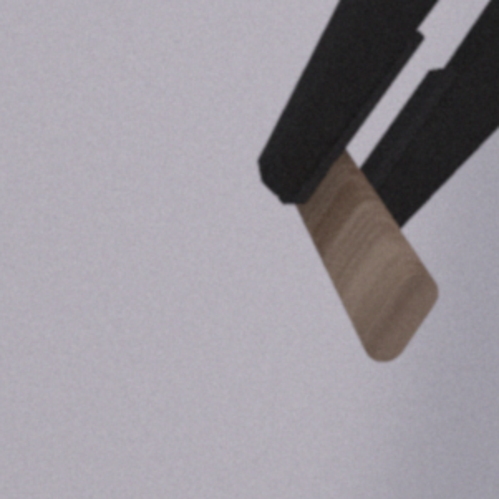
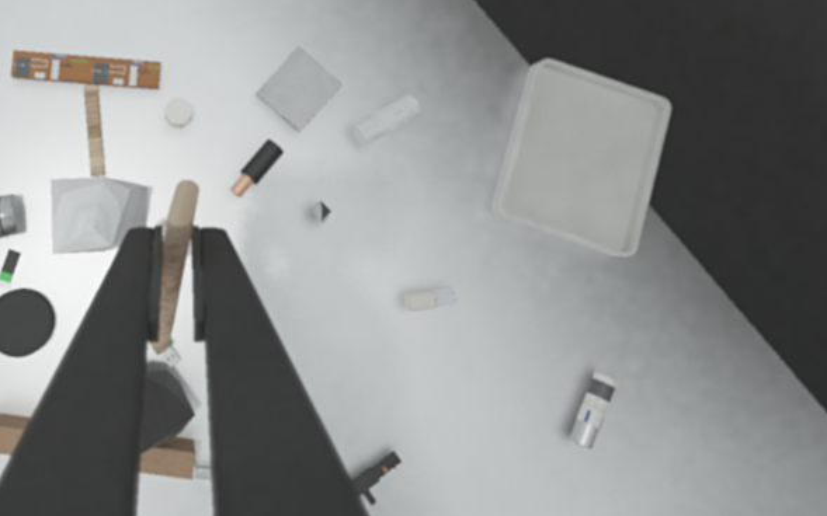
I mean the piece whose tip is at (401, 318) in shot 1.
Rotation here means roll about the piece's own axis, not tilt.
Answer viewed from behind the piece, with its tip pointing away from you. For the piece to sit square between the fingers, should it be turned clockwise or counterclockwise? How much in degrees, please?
Counterclockwise, 14°
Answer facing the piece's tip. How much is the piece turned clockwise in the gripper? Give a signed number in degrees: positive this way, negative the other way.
-14
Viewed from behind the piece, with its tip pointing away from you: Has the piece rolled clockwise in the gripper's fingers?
Yes
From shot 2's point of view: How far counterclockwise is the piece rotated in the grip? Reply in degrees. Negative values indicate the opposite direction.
-14
